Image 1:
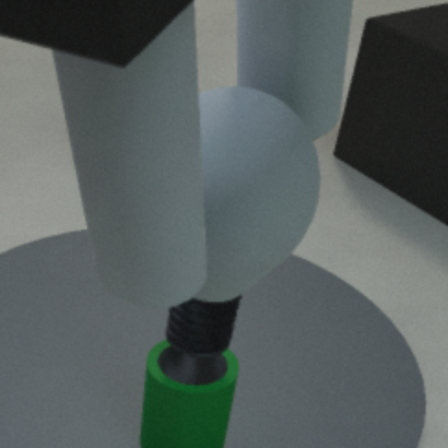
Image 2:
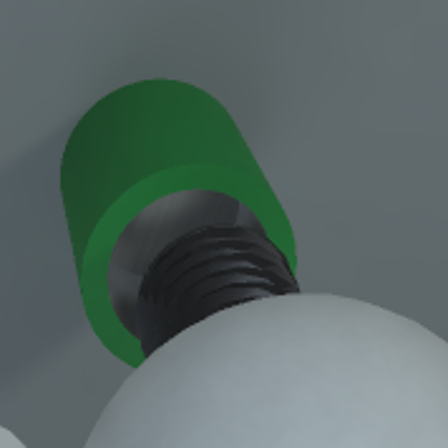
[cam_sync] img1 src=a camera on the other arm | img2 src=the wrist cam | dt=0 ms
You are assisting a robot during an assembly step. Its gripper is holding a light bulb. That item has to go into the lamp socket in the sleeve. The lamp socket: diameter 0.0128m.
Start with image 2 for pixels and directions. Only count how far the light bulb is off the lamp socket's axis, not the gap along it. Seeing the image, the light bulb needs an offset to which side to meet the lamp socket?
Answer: The left
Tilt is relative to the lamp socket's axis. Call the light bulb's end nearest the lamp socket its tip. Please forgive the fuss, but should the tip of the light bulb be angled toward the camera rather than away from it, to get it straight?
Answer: No
